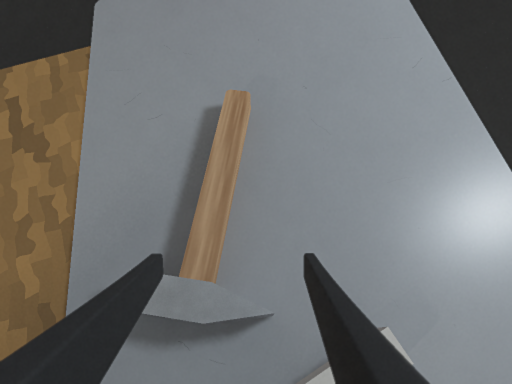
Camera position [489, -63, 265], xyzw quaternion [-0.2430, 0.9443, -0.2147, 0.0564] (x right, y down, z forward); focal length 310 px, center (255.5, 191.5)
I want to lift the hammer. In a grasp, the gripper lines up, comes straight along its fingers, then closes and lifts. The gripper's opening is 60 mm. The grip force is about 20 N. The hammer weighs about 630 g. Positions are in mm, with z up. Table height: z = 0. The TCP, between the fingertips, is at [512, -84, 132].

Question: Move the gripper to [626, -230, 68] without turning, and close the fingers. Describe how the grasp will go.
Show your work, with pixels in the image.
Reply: Open fingertips: [177, 69] and [246, 69]
Their height above the table: 68 mm
Way in: clear.
Between the pads: nothing. They close 76 mm to the side of it.
Answer: The fingers miss it, and close on air.
